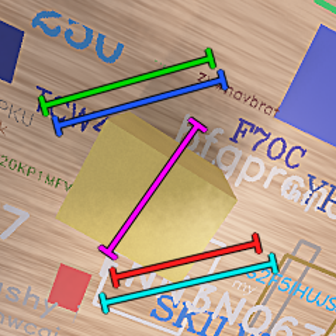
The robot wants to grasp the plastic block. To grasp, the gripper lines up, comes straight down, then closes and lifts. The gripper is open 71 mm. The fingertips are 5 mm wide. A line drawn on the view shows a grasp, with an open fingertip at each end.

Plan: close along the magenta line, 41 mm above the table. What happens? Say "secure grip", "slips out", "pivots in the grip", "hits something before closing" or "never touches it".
secure grip
